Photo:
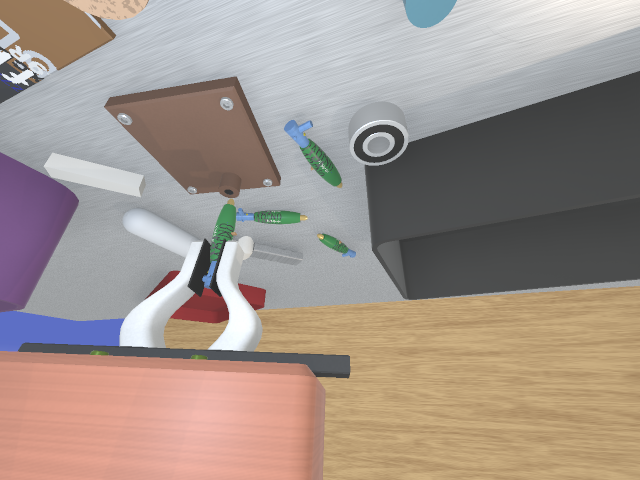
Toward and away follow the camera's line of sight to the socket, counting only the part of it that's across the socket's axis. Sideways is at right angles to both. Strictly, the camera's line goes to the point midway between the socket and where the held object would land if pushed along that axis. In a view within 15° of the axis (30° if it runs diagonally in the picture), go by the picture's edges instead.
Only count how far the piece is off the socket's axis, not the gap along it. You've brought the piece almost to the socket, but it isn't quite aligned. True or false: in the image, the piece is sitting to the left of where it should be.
False
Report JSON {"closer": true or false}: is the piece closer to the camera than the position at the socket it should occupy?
{"closer": false}
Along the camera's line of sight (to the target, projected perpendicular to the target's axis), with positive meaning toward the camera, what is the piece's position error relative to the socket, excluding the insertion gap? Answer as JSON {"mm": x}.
{"mm": -4.1}
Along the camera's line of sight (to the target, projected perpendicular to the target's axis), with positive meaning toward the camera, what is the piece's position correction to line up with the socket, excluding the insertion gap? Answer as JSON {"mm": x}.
{"mm": 4.1}
